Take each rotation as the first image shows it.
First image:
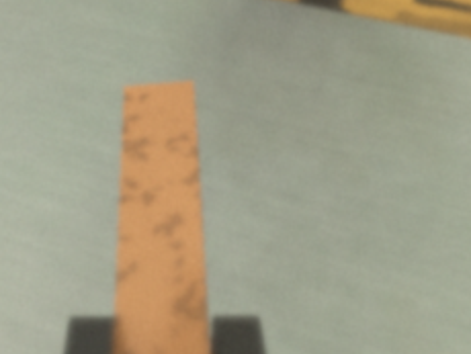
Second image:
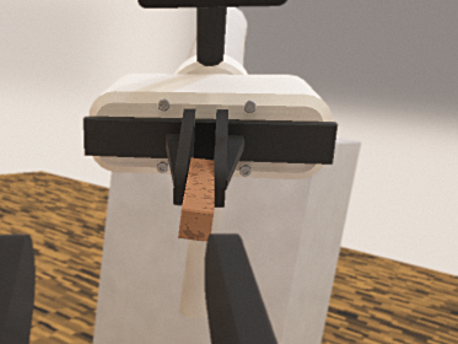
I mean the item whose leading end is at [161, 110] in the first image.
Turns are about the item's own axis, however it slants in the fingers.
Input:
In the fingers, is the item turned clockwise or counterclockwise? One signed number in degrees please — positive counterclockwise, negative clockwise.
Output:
5
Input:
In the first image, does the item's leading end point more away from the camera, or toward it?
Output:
away
